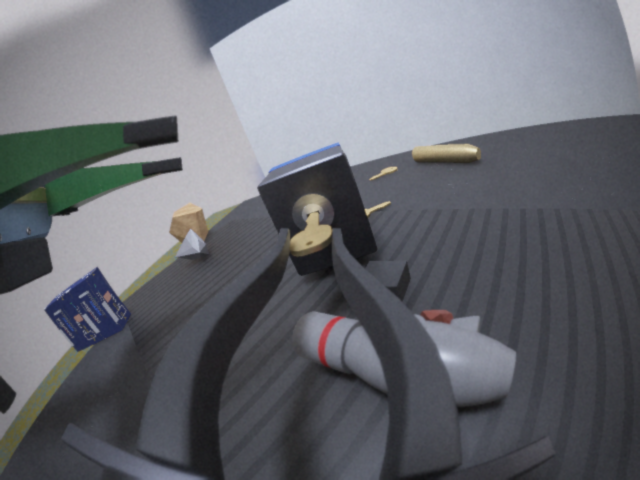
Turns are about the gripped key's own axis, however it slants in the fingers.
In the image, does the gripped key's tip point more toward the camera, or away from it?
away
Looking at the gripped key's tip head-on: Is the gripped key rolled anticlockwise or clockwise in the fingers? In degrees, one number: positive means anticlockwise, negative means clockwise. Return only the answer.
-21
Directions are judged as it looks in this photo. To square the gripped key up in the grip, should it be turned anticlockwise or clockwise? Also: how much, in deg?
clockwise, 21 deg
